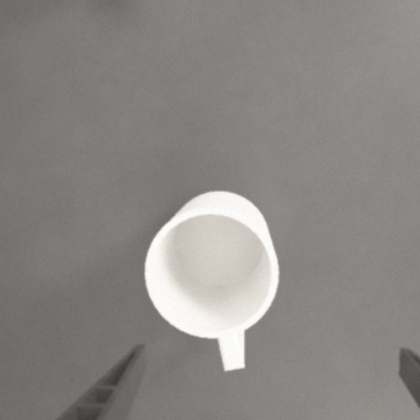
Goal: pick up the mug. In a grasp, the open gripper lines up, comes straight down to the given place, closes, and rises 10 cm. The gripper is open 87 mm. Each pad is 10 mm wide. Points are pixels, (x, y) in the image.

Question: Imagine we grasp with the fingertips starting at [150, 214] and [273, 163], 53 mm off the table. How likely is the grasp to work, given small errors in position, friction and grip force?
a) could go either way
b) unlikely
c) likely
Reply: b
